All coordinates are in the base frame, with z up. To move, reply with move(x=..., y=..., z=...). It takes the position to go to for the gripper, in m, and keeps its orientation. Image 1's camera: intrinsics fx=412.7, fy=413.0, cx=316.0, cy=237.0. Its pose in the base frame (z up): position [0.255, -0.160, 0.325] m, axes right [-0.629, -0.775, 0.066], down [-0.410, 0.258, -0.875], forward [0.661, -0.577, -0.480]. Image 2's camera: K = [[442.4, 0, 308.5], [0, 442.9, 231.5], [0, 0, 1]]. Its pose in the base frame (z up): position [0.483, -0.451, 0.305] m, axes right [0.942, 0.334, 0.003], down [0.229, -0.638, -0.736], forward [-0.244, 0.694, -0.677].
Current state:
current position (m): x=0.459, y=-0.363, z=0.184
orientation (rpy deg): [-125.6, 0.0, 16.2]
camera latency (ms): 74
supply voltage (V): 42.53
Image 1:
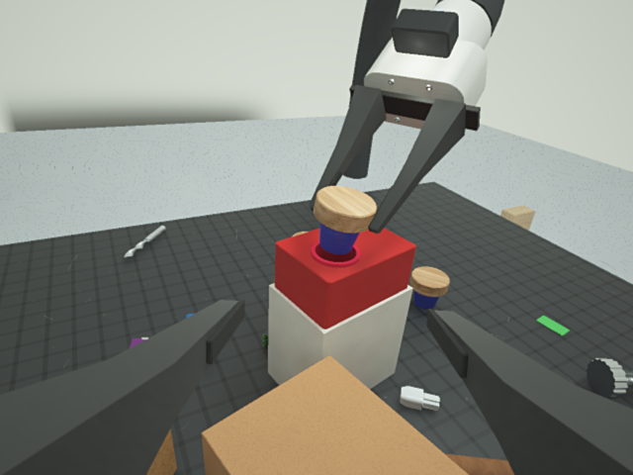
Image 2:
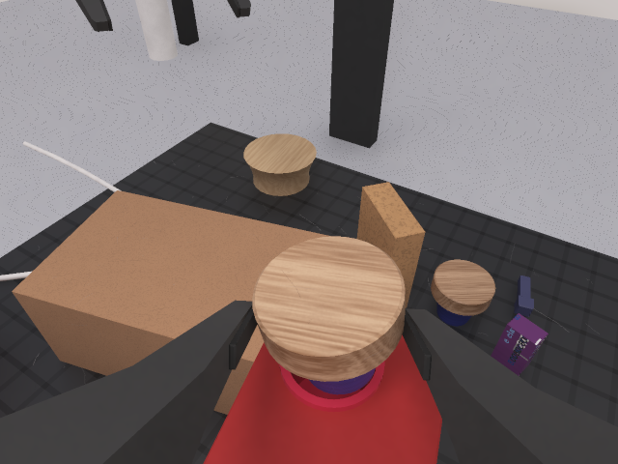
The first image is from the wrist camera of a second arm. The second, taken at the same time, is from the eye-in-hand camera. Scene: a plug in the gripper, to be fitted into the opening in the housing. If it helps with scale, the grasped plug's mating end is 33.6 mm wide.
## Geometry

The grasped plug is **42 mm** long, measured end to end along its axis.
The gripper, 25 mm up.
move(x=0.459, y=-0.363, z=0.209)
